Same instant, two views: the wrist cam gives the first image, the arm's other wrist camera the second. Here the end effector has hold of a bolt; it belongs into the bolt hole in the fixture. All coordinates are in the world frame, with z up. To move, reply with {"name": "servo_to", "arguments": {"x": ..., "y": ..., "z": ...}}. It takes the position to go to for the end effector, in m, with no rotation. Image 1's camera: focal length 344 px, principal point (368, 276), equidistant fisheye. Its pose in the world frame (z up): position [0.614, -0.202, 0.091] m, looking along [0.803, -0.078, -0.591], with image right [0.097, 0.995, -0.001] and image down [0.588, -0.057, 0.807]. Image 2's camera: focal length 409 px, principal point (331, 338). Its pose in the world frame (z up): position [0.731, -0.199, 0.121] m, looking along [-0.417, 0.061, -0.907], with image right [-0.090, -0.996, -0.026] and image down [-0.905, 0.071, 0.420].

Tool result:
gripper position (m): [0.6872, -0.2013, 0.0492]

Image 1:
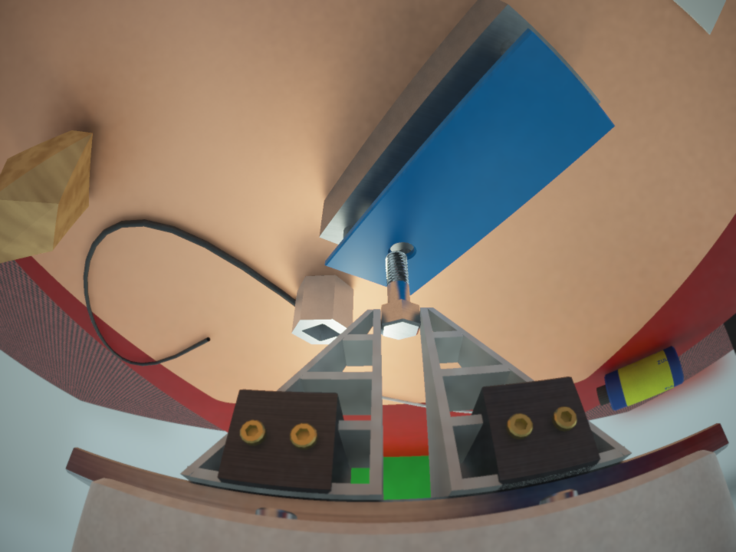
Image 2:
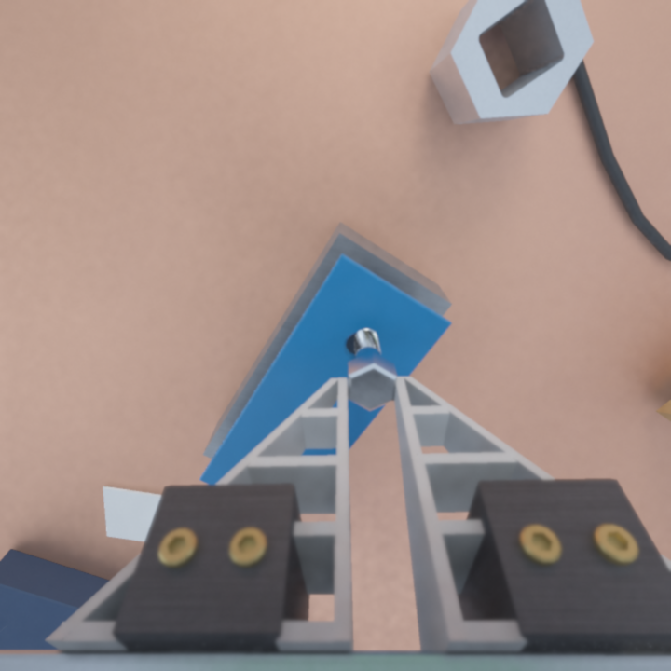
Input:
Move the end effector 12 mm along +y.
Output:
{"name": "servo_to", "arguments": {"x": 0.6872, "y": -0.1893, "z": 0.0492}}
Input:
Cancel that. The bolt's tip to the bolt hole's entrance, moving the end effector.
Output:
{"name": "servo_to", "arguments": {"x": 0.6852, "y": -0.1995, "z": 0.0490}}
